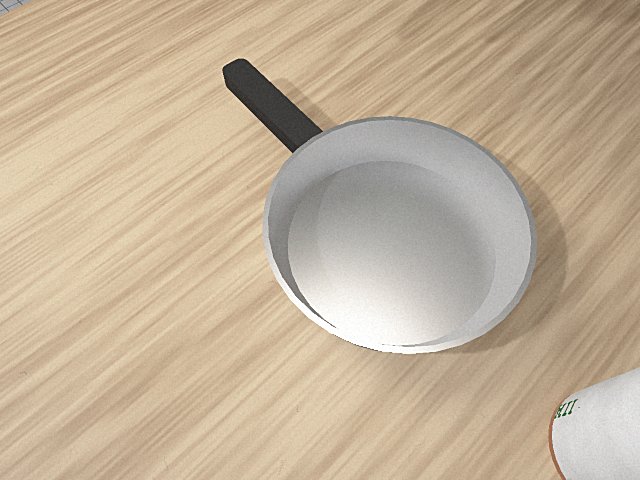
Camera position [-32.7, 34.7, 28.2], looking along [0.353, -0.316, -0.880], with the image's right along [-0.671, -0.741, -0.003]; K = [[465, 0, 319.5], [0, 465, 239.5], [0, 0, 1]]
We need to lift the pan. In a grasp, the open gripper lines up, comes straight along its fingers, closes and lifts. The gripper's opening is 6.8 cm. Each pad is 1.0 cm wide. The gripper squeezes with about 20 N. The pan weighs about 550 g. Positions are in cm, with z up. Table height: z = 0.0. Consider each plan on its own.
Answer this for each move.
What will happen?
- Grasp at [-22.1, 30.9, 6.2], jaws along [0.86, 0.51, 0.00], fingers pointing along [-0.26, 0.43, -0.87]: The fingers miss it, and close on air.
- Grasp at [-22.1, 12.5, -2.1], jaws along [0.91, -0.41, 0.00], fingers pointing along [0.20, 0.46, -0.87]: A finger hits the table on the way in.
